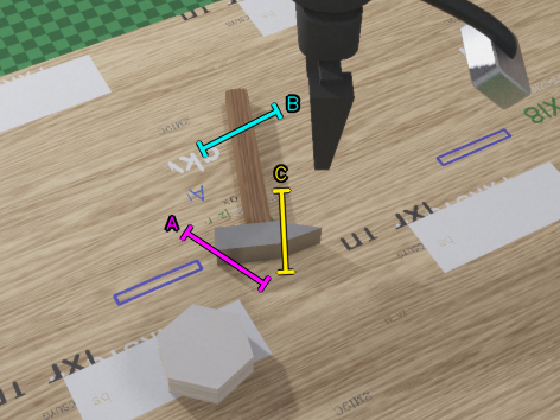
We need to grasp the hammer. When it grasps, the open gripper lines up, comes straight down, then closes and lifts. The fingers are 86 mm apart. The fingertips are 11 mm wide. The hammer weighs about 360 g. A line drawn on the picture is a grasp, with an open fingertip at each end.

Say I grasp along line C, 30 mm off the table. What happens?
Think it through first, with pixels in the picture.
Open fingertips: (281, 190) and (286, 272)
Way in: clear.
Between the pads: nothing. They close 6 mm short of it.
Answer: The fingers miss it, and close on air.
